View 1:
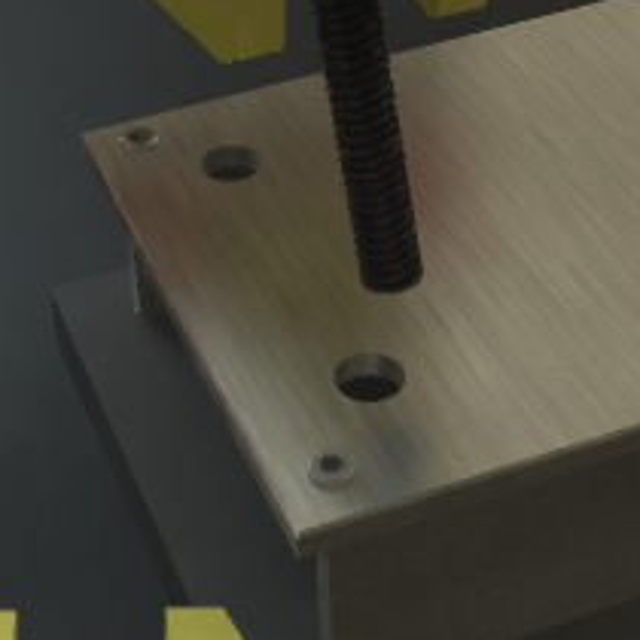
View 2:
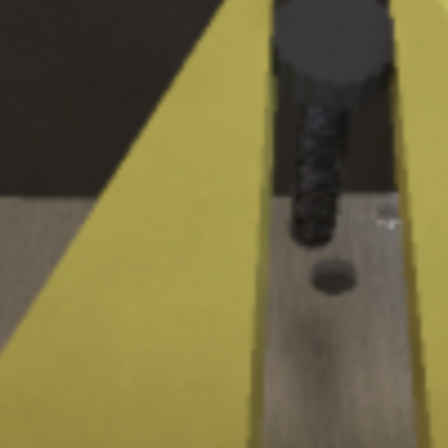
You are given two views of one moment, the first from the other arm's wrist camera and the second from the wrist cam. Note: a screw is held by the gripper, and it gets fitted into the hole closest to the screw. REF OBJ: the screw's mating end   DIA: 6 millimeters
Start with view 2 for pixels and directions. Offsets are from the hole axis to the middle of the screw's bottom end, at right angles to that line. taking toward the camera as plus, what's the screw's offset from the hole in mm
+1 mm
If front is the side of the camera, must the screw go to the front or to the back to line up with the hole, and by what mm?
To the back, 1 mm.
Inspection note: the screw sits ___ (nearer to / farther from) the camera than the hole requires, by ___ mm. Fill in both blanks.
Nearer to, 1 mm
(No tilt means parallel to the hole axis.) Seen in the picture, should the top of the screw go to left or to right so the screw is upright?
left
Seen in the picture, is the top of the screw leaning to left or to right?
right
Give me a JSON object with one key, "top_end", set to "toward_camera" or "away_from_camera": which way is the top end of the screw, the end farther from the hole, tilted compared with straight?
{"top_end": "toward_camera"}
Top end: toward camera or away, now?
toward
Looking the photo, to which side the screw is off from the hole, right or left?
Left
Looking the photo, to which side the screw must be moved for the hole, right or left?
Right
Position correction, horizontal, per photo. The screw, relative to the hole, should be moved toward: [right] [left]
Right
